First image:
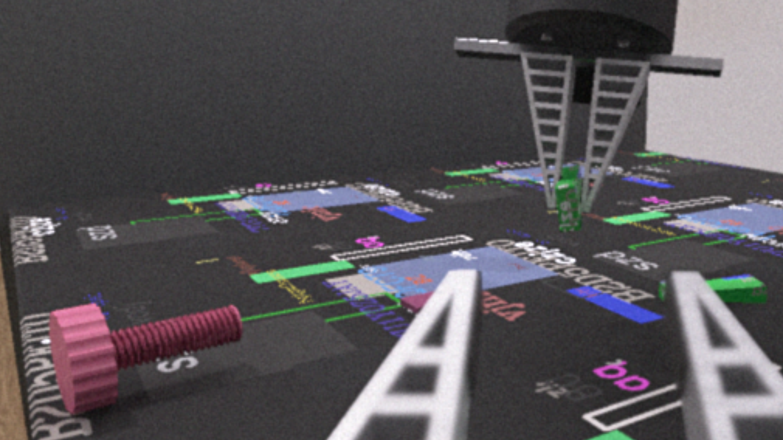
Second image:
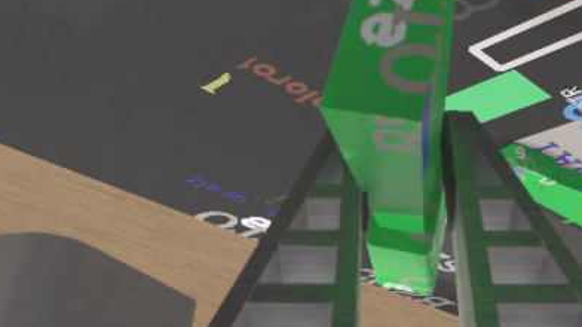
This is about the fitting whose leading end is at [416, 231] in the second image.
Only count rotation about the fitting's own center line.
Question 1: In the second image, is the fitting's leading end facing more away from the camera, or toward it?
away

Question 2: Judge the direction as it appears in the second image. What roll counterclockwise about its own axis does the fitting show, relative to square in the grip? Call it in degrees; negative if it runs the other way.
-12

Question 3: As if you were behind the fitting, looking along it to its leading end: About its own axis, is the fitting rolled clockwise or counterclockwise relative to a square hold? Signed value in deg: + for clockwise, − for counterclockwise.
12
